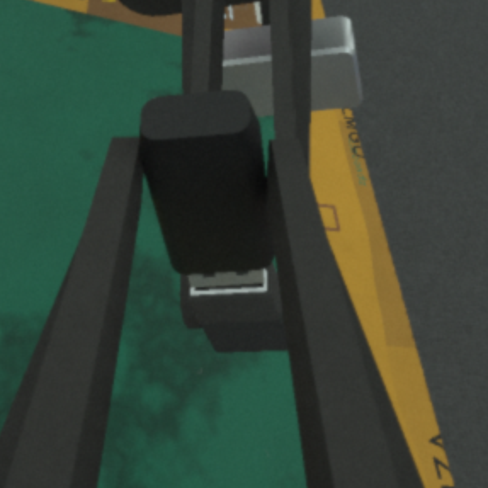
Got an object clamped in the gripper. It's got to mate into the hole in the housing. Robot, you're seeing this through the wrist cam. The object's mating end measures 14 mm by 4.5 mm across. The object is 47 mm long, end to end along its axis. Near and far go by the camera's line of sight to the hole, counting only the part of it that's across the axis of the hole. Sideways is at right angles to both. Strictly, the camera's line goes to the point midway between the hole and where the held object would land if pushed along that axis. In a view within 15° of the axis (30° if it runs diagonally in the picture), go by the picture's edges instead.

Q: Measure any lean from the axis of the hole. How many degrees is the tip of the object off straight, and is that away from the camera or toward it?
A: 3°, away from the camera

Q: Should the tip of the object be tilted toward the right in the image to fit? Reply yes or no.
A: yes

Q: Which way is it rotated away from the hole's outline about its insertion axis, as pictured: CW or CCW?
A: CCW

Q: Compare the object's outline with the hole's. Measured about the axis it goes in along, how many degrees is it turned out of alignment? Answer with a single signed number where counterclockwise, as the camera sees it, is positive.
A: +5 degrees

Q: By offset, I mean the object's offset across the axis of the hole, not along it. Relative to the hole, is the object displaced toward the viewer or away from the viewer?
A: Toward the viewer

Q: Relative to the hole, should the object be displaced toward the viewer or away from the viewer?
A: Away from the viewer

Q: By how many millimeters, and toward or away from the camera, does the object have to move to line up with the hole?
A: 4 mm away from the camera.
